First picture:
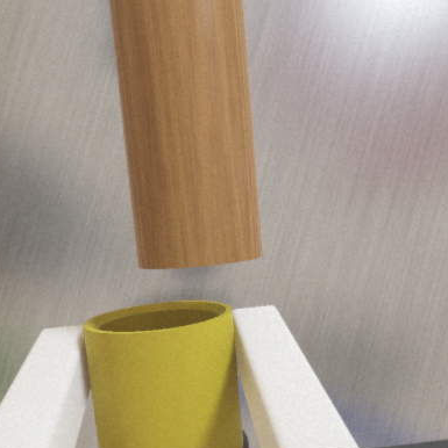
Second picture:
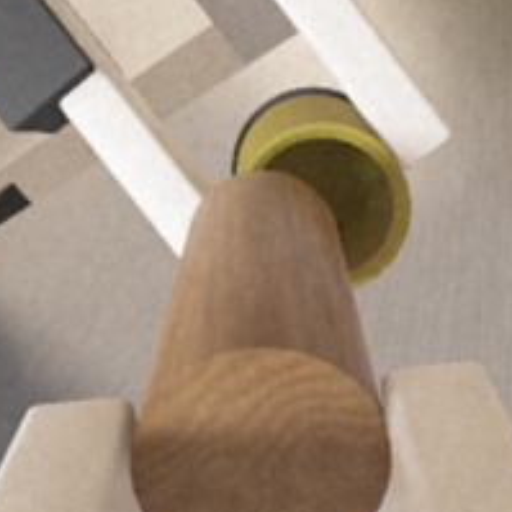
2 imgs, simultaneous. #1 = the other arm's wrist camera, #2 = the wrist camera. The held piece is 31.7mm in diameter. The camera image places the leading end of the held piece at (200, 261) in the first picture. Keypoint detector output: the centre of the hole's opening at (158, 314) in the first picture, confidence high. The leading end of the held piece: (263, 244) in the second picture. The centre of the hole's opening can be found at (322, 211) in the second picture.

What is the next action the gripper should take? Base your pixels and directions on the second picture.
Shift the held piece 13.5 mm right and 1.8 mm closer to the camera. Then slide it straight in.
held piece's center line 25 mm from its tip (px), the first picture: (191, 161)
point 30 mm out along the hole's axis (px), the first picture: (146, 203)
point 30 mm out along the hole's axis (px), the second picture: (332, 254)
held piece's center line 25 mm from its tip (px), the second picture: (262, 286)
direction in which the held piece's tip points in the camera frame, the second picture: [-0.08, -0.36, 0.93]
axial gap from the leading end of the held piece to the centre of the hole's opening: 13.8 mm
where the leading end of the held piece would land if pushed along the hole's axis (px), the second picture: (263, 225)
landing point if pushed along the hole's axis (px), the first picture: (205, 314)
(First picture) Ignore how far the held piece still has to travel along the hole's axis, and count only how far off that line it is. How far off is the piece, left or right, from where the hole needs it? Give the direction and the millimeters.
12.3 mm right
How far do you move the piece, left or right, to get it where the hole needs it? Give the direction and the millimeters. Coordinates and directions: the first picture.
12.3 mm left
